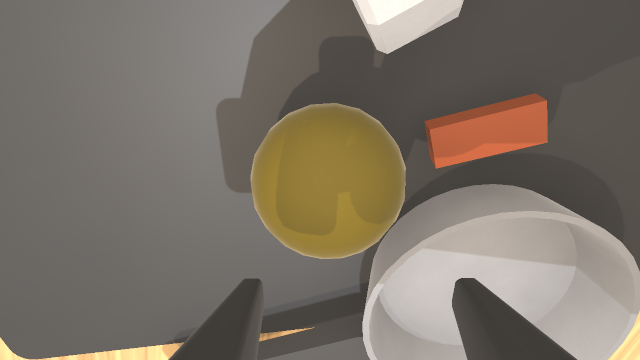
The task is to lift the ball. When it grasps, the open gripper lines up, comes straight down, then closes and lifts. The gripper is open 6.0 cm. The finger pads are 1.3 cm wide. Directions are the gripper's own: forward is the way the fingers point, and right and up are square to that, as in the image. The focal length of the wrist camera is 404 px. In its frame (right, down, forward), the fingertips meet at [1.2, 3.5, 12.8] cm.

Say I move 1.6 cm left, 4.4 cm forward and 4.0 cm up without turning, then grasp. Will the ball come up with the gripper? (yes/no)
no

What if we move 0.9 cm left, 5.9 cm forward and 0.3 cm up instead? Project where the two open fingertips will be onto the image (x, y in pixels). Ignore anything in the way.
[260, 192] and [396, 191]

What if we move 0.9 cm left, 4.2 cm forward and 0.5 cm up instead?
[254, 209] and [403, 208]
